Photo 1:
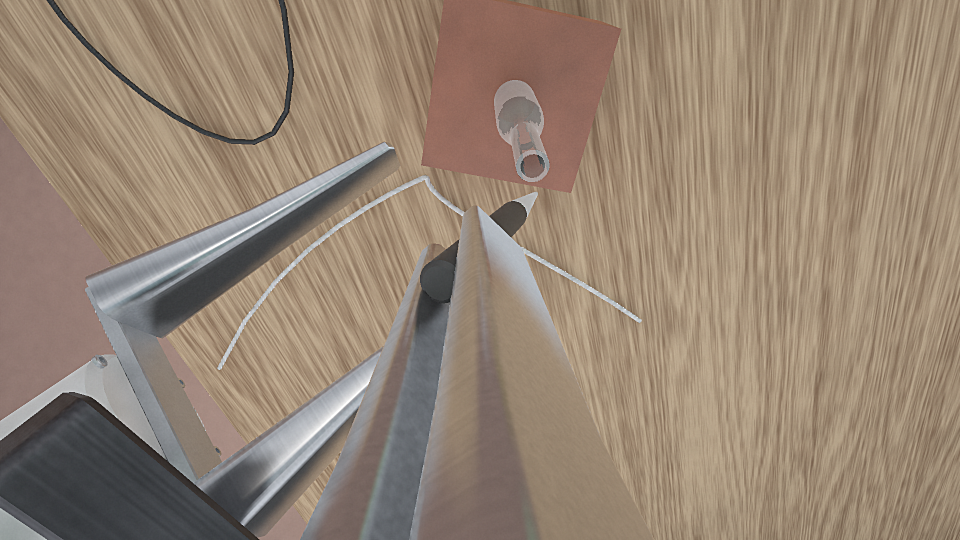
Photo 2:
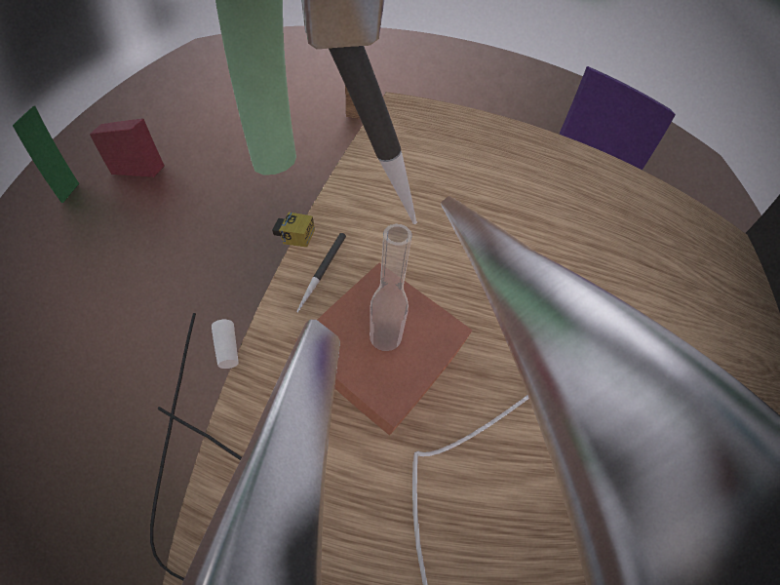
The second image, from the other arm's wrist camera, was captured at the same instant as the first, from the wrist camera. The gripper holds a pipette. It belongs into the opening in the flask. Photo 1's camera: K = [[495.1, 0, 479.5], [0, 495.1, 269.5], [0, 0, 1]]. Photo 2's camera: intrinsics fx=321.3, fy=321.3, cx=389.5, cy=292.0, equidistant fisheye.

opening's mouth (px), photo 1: (532, 166)
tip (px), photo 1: (535, 193)
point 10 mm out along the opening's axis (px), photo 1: (535, 174)
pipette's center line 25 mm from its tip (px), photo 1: (524, 204)
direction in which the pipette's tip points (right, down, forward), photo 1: [0.27, -0.29, 0.92]
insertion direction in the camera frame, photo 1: [0.00, -0.51, 0.86]
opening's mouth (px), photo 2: (397, 234)
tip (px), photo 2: (414, 222)
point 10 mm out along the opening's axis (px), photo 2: (399, 220)
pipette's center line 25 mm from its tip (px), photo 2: (402, 188)
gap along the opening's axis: 12 mm
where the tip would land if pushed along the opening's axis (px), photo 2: (411, 239)
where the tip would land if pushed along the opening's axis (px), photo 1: (533, 183)
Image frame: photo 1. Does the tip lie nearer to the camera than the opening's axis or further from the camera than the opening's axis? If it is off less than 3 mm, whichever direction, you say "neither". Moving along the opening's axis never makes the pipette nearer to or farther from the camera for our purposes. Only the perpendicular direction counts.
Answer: further
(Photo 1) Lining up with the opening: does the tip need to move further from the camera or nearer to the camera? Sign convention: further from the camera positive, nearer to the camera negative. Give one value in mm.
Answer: -8
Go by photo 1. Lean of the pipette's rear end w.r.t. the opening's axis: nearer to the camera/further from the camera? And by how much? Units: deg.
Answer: 17 degrees nearer
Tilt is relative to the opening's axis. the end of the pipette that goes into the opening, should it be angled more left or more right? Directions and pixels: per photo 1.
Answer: left
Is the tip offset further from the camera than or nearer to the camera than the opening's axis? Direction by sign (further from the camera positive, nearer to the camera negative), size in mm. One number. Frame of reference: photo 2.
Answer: -2
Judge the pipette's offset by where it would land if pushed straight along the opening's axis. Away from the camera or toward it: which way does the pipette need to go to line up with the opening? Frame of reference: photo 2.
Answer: away
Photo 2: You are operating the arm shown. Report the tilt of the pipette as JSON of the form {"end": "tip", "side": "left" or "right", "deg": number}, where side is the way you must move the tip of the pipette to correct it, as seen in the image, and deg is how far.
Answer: {"end": "tip", "side": "left", "deg": 17}
